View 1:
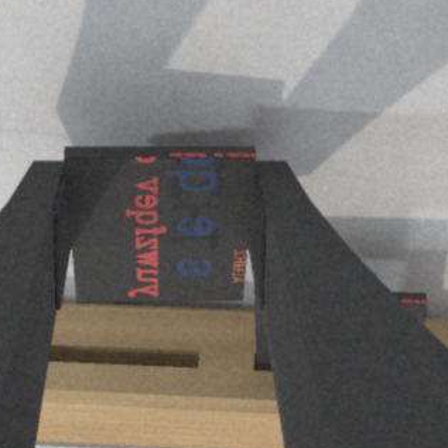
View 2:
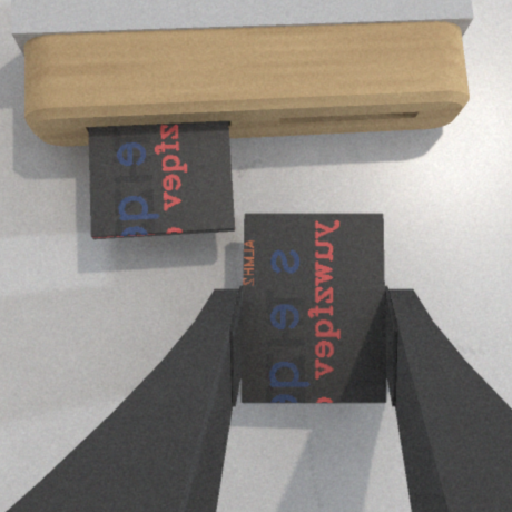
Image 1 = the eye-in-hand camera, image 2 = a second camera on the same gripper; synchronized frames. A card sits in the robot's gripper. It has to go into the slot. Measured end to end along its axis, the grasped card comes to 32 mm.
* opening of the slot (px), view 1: (119, 356)
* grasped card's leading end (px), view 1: (159, 295)
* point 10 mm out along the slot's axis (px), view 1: (112, 321)
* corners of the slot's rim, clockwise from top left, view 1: (43, 344), (199, 350), (198, 368), (40, 361)
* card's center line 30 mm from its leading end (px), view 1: (159, 161)
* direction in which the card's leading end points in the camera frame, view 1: [0.00, 0.71, 0.70]
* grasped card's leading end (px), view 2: (313, 214)
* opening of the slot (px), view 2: (348, 117)
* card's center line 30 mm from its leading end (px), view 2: (313, 390)
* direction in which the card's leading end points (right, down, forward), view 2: [0.00, -0.97, 0.22]
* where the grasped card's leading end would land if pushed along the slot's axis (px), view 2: (306, 120)
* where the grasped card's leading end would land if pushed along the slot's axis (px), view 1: (168, 356)
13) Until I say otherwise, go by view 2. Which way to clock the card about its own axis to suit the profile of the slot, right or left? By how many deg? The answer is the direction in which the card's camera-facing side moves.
right, 5°
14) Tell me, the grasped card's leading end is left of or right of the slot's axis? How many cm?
left, 0.76 cm
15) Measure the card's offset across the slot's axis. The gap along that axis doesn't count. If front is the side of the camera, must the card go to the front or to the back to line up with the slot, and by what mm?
To the back, 0.8 mm.
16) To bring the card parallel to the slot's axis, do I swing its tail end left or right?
right
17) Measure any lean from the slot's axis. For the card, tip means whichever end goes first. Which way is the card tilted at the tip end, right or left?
Right
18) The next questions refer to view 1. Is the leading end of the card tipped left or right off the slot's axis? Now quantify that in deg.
left, 5°
